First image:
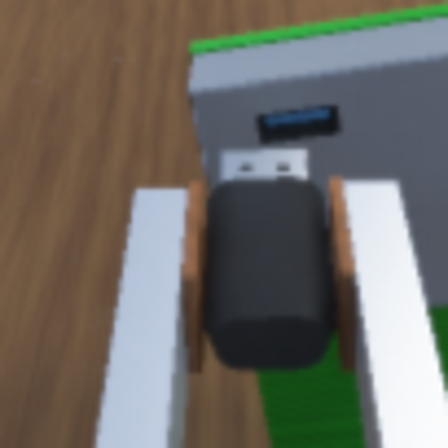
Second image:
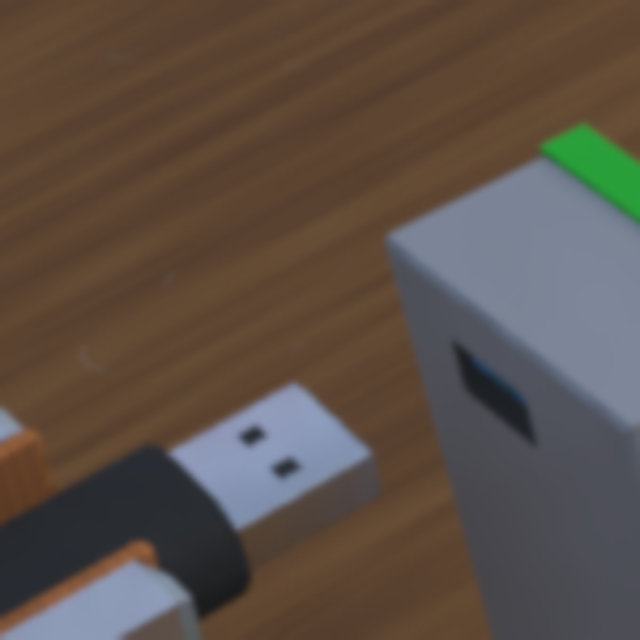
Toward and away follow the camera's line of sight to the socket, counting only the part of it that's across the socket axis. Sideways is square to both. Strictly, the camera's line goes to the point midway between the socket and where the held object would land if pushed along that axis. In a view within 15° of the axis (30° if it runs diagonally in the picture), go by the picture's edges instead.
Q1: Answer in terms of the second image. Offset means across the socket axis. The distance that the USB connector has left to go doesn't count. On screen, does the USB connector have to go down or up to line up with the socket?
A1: Down
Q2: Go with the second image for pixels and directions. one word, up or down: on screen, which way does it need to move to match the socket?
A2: down
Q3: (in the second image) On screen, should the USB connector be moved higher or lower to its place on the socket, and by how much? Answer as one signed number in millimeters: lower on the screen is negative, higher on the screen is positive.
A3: -2.6 mm
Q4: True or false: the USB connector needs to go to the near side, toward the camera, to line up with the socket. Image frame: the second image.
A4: True
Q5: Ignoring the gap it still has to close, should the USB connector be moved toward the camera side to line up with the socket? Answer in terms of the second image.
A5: Yes
